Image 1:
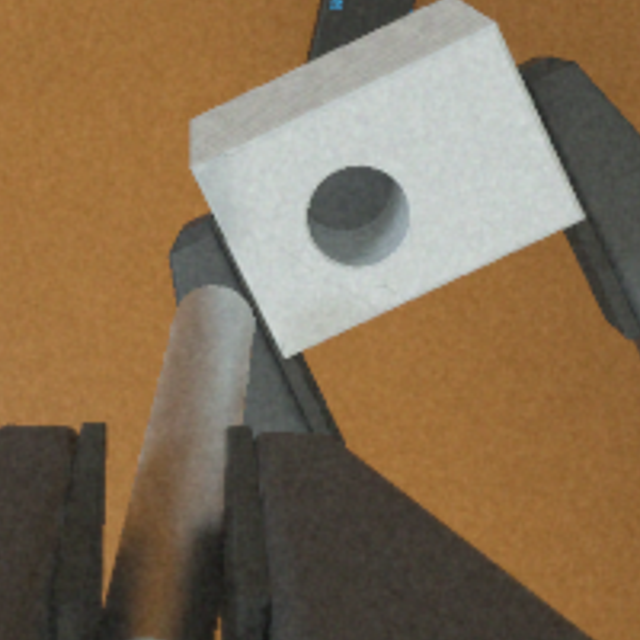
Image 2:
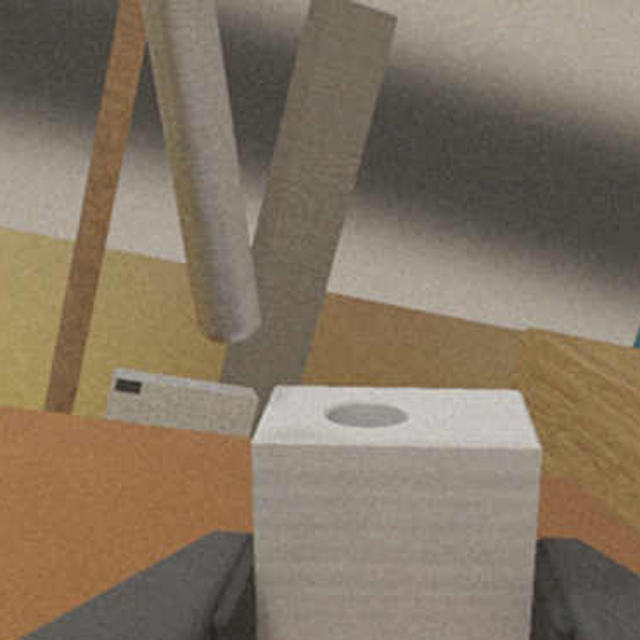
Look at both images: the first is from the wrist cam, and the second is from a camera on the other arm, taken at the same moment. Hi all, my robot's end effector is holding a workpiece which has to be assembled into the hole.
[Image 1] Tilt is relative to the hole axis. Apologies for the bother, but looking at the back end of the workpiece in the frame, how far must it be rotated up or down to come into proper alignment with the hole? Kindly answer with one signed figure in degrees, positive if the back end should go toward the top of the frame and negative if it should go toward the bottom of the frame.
+5°

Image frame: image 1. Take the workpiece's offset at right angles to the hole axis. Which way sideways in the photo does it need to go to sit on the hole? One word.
right

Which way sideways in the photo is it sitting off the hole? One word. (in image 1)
left

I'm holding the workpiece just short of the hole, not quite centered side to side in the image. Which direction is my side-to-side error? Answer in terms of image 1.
Leftward.

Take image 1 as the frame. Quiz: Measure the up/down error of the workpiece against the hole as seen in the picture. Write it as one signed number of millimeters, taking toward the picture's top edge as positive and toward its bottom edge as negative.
-6.3 mm

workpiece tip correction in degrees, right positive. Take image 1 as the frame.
-5

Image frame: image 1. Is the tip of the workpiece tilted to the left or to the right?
The tip is tilted to the right.

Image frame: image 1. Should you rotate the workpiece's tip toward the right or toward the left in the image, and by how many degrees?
Toward the left, 5°
